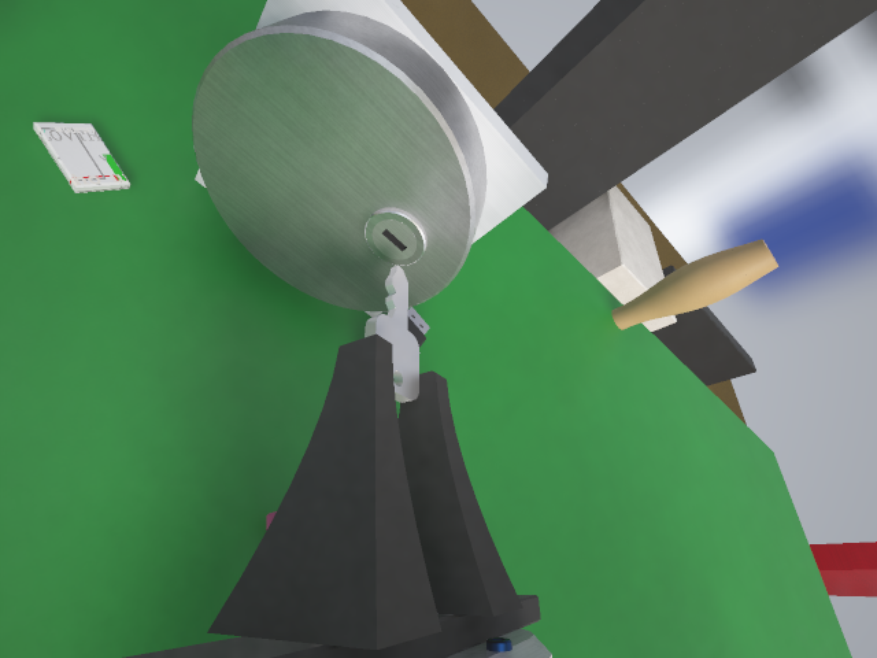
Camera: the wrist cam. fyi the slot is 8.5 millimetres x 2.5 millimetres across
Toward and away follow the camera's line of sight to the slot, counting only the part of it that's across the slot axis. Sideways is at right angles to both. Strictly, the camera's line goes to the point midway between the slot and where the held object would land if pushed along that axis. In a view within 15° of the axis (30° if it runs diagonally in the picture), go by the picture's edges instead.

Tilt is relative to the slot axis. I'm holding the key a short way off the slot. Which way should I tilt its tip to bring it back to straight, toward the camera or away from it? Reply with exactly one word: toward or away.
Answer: away
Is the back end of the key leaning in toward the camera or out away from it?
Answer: away
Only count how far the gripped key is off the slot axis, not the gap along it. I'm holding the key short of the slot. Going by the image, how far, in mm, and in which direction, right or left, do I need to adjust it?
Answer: 4.6 mm, left
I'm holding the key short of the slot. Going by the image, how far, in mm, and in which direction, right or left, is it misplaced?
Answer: 4.6 mm, right
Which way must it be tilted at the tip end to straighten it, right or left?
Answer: right
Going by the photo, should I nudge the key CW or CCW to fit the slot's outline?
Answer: Nudge it 19° CCW.
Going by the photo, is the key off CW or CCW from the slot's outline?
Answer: It's off 19° CW.
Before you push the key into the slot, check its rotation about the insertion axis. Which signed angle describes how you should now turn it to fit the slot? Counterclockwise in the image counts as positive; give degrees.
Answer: +19°
